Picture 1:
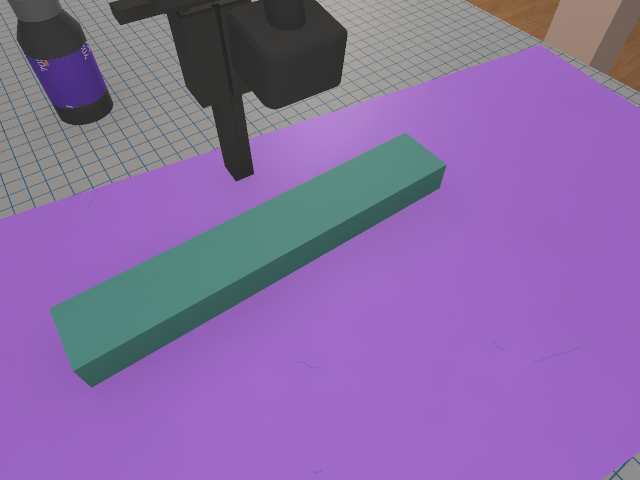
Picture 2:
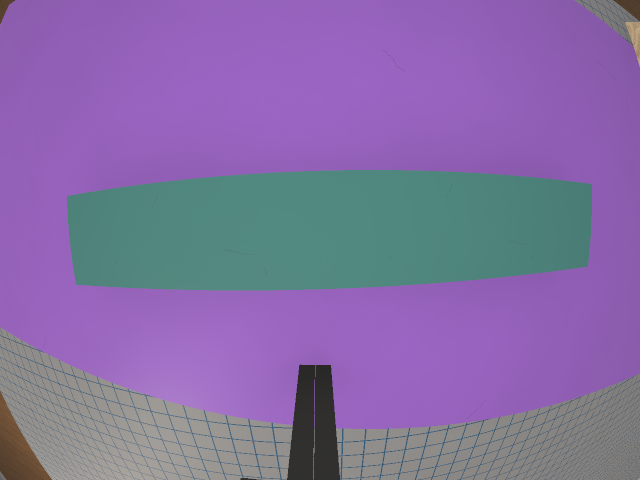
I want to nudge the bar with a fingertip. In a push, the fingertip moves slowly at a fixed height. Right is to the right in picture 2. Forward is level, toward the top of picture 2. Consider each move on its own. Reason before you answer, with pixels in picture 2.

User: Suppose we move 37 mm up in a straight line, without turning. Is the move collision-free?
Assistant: Path of the gripper's tip: [314, 381] to [314, 440]
Height above the table: 6 mm to 43 mm
Nothing is in the way.
Answer: Yes

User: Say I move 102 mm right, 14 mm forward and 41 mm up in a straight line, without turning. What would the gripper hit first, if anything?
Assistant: Path of the gripper's tip: [314, 381] to [574, 373]
Height above the table: 6 mm to 47 mm
Nothing is in the way.
Answer: Nothing
